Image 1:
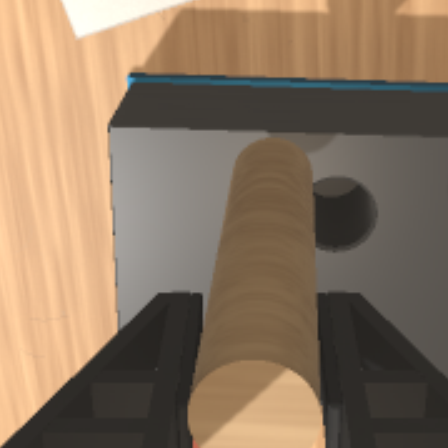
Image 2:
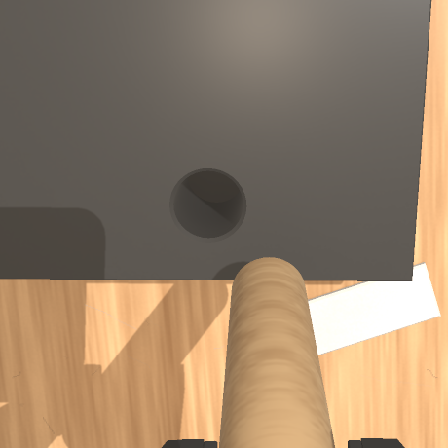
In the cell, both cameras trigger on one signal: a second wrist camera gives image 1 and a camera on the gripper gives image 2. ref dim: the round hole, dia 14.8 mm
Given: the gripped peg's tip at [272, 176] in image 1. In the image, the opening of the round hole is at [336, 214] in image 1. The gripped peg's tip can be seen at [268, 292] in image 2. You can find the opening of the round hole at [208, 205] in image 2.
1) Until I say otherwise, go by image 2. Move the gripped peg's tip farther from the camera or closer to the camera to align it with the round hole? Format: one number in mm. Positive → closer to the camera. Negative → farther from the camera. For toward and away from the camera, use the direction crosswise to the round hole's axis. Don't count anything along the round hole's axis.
12.1
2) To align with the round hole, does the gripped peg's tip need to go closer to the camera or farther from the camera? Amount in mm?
Closer, 12.1 mm
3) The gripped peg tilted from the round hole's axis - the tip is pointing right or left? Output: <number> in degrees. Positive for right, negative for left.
0
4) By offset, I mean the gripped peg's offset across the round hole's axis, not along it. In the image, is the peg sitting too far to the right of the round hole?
Yes
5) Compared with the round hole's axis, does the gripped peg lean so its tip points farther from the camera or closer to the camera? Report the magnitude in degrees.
Closer, 1 deg
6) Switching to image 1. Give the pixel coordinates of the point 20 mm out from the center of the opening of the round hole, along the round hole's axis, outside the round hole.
[340, 256]
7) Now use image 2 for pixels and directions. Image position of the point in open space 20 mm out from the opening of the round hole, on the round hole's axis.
[200, 235]
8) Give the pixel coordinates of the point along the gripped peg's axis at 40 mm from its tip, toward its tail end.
[275, 416]
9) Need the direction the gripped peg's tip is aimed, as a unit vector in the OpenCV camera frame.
[-0.05, -0.22, 0.97]
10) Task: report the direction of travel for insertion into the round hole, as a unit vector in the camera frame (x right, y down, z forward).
[-0.05, -0.21, 0.98]
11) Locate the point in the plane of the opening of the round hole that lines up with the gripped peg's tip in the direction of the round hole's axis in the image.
[267, 264]
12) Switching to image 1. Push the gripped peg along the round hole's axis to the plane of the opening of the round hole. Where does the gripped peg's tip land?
[274, 149]
